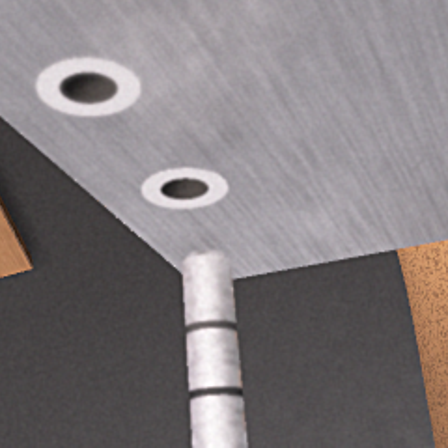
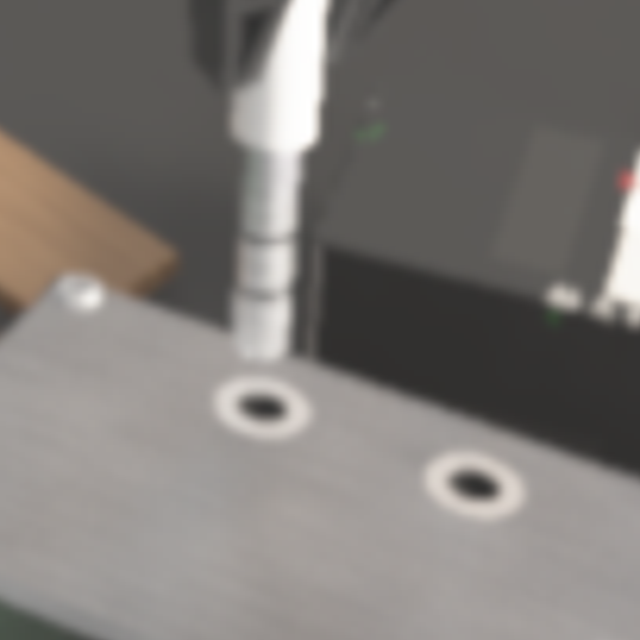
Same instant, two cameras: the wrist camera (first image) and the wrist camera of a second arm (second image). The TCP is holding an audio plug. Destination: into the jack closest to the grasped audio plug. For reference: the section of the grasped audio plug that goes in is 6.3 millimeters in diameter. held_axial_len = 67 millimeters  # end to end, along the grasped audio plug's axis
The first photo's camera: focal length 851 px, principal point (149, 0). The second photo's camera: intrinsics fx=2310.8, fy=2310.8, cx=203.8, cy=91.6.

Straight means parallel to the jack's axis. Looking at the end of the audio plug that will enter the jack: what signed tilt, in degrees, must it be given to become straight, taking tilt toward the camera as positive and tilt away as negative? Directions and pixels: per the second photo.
-3°
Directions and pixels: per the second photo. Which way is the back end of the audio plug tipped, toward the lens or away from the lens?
Away from the lens
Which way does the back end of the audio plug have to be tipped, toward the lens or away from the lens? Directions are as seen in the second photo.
Toward the lens
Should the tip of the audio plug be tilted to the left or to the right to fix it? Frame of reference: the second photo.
The tip should be tilted to the left.
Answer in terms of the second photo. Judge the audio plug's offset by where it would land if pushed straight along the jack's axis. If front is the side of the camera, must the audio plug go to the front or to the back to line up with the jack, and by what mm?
To the back, 1.9 mm.
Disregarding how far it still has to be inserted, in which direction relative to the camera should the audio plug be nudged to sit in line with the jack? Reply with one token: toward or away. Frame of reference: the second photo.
away
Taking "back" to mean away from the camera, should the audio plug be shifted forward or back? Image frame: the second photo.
back
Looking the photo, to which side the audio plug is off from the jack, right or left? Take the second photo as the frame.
Left
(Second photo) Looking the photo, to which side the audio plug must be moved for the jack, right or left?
Right
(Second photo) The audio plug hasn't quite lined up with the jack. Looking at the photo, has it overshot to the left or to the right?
It has overshot to the left.
